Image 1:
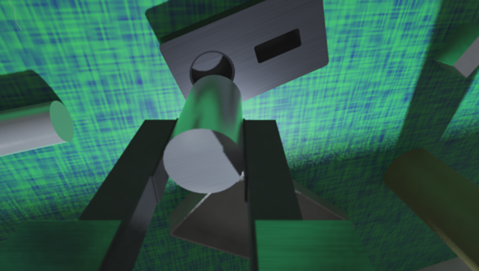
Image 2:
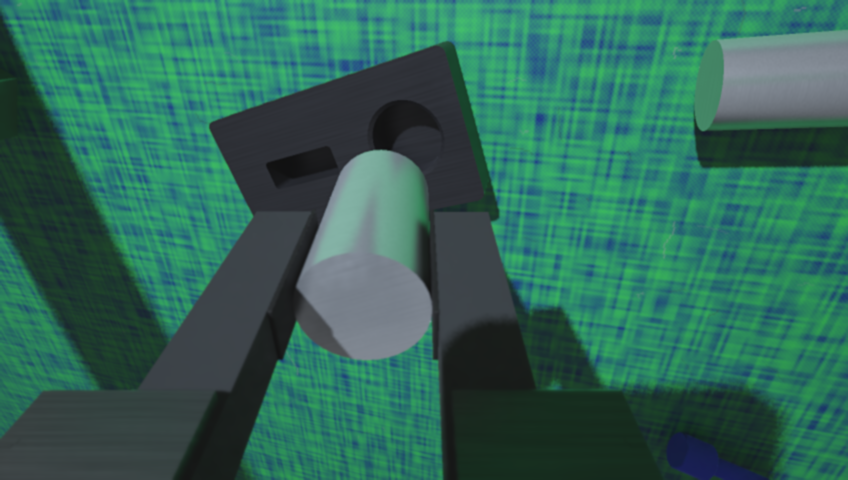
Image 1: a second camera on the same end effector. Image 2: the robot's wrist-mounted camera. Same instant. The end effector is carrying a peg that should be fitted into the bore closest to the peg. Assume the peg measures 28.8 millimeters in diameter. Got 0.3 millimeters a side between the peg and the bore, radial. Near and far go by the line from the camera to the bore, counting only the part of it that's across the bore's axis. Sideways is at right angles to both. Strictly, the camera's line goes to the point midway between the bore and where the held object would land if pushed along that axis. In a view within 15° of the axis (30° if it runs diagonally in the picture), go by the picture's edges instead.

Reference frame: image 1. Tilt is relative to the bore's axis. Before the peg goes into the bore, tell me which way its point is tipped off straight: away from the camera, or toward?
Away

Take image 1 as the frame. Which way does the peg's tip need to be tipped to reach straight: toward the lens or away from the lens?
Toward the lens, by 8°.

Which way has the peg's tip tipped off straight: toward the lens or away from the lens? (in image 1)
Away from the lens, by 8°.

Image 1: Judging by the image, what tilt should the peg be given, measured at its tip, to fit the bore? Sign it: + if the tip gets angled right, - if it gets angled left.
-13°

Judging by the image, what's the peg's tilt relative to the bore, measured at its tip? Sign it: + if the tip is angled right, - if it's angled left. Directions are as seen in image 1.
13°

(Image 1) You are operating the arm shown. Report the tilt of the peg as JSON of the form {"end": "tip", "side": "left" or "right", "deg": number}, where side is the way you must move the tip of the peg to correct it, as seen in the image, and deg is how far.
{"end": "tip", "side": "left", "deg": 13}

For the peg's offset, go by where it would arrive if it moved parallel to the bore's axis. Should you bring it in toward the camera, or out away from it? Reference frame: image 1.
Out away from it

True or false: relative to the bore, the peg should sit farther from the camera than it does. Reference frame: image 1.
True

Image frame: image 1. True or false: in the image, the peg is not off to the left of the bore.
False
